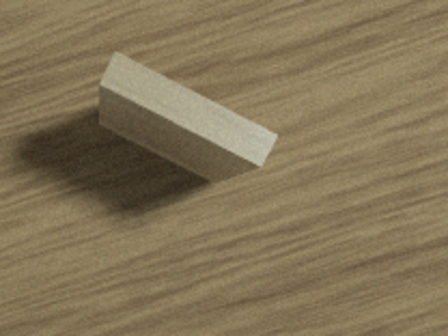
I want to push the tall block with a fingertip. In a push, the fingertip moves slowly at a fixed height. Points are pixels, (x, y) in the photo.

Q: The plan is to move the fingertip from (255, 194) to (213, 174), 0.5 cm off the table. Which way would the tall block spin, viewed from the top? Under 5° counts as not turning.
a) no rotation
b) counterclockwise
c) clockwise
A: a
